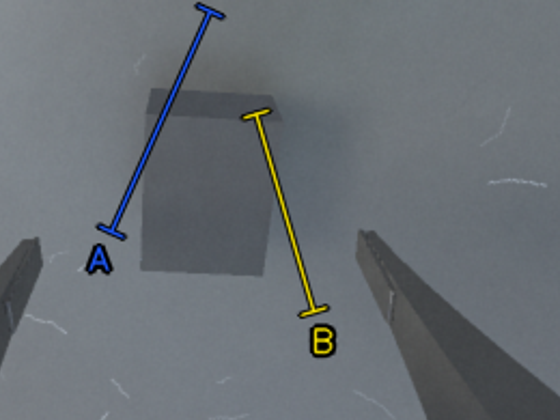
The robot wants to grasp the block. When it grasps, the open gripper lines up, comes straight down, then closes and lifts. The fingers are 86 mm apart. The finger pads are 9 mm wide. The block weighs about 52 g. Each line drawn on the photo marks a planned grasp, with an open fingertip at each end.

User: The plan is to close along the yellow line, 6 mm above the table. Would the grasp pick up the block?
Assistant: No.
